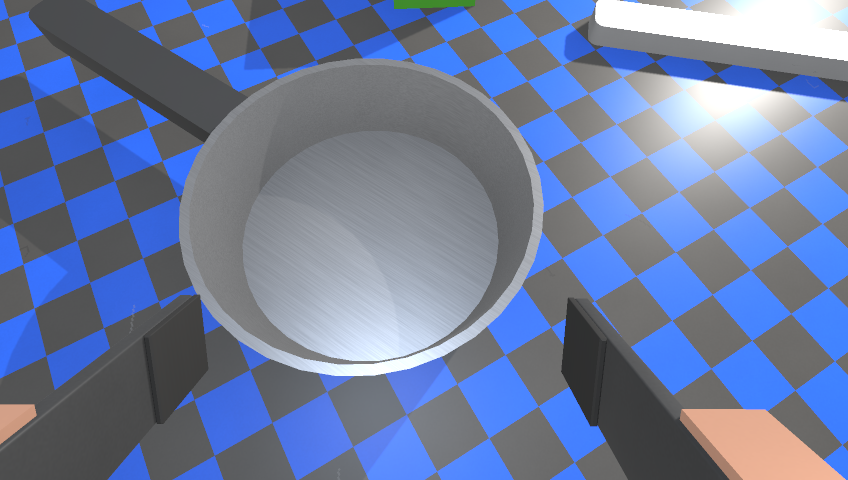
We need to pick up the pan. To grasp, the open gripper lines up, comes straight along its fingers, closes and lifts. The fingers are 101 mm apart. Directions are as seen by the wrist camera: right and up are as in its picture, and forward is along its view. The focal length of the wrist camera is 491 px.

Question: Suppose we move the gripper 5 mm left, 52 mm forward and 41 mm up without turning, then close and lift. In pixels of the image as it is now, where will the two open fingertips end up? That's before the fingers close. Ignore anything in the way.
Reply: (253, 200) and (513, 203)

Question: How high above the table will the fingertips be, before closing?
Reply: 24 mm

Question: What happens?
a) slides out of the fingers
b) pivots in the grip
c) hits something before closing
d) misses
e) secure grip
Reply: c
